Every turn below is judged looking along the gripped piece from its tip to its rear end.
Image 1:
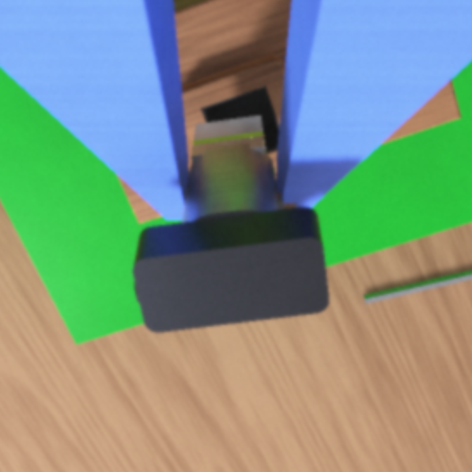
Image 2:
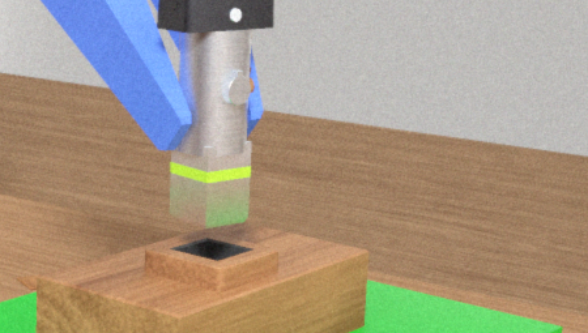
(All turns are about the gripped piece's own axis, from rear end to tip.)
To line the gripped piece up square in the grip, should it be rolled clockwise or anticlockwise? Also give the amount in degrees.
8 degrees anticlockwise
